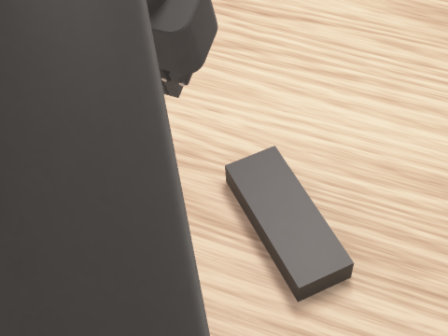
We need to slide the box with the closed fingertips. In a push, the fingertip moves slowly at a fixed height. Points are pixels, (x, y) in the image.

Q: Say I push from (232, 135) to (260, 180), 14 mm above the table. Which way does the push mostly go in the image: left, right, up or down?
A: down

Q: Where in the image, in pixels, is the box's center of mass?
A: (285, 219)

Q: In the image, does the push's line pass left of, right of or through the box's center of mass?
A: Through it

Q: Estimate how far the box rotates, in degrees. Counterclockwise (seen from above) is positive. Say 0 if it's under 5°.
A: 0
